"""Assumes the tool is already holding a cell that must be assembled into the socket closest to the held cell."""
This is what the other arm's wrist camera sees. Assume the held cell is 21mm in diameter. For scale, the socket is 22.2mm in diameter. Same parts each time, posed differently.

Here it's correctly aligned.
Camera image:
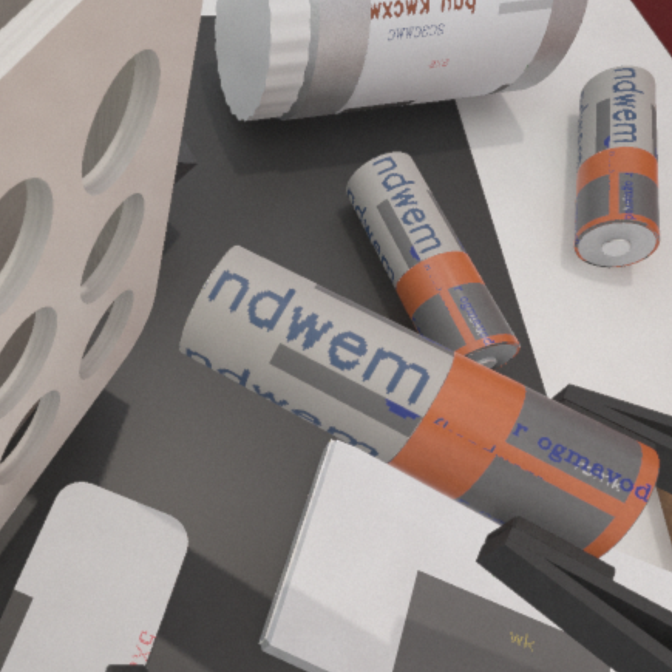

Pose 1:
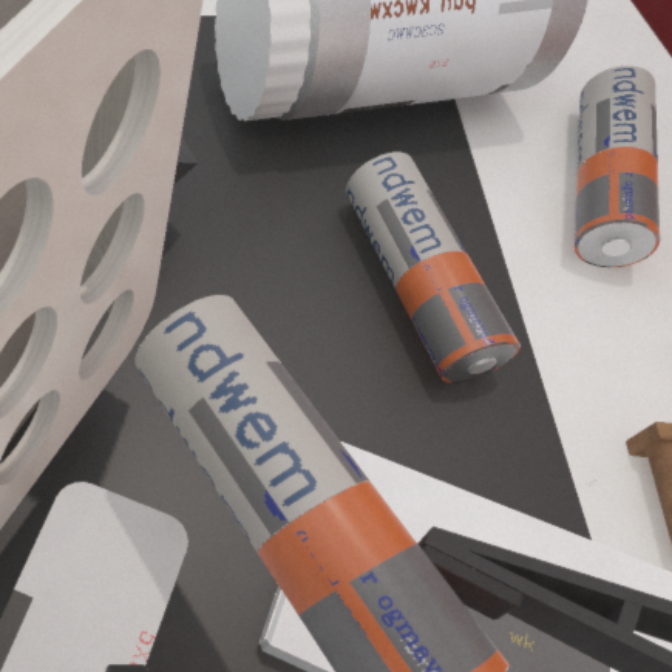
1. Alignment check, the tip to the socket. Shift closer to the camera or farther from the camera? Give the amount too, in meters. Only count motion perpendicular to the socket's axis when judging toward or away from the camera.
Closer, 0.0018 m
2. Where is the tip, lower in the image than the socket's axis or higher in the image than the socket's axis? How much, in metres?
Lower, 0.0074 m

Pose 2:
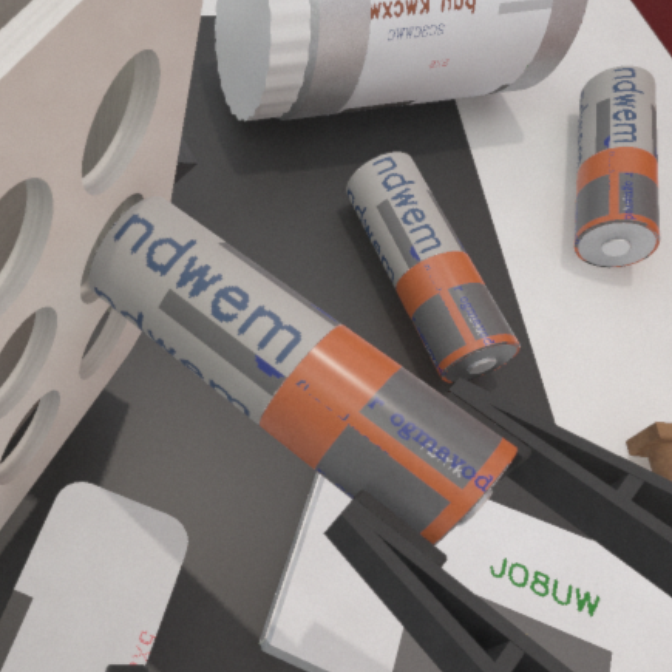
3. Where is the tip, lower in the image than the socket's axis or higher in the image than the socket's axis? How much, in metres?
Higher, 0.0019 m
